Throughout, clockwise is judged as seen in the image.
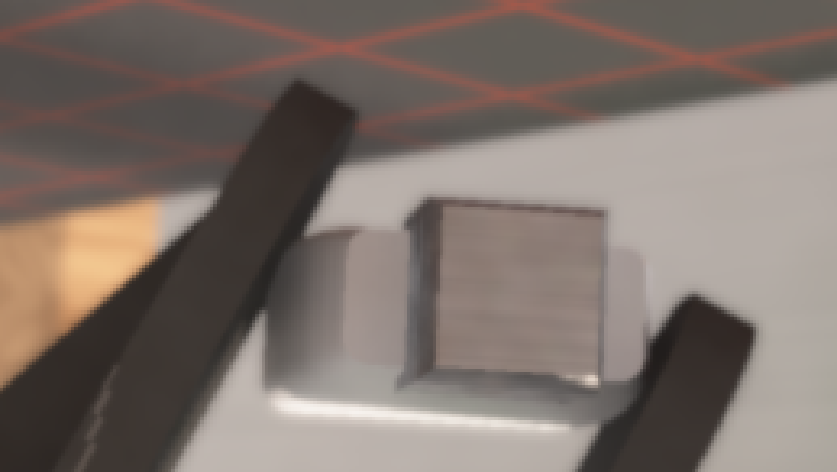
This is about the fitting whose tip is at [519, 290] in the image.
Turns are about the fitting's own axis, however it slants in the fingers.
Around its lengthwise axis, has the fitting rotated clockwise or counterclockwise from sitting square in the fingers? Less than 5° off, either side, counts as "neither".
counterclockwise

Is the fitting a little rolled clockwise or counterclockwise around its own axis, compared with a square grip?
counterclockwise

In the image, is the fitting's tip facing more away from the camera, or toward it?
toward
